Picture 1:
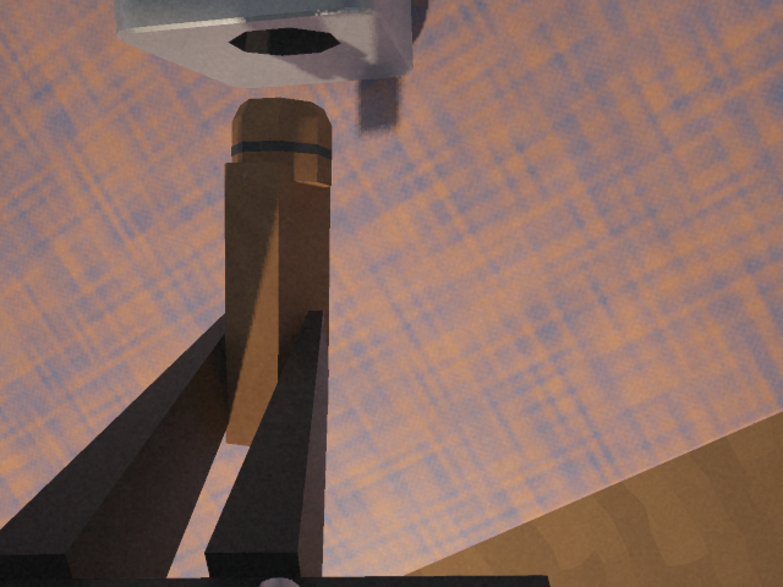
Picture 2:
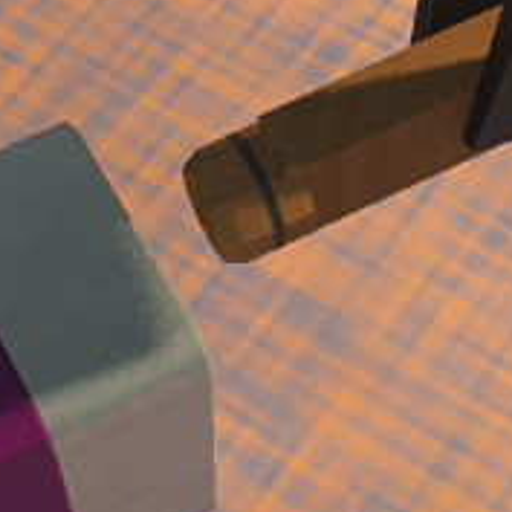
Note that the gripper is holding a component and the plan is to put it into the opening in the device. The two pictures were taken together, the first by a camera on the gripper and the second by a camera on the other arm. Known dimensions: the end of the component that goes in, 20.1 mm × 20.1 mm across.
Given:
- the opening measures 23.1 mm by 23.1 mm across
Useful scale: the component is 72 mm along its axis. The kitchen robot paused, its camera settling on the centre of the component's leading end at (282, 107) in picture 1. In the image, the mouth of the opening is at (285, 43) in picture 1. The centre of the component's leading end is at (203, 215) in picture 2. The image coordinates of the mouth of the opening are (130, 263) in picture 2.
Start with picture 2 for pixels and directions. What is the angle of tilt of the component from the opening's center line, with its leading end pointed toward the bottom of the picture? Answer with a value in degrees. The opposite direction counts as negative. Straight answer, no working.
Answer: 0

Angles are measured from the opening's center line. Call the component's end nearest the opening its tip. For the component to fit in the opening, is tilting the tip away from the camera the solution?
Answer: No

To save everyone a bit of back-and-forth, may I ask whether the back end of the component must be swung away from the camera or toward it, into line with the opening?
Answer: Away

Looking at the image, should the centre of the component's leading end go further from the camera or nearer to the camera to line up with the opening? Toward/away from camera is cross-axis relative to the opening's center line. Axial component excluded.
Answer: Further

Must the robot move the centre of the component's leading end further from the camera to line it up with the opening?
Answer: Yes
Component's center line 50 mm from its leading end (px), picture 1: (281, 333)
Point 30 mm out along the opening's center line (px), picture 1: (295, 179)
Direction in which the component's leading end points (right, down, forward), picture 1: [0.02, -1.00, -0.09]
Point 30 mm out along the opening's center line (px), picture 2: (279, 194)
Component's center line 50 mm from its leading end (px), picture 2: (458, 97)
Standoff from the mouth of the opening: 14.4 mm
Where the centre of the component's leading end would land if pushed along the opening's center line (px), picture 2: (129, 248)
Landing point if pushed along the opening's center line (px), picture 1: (277, 37)
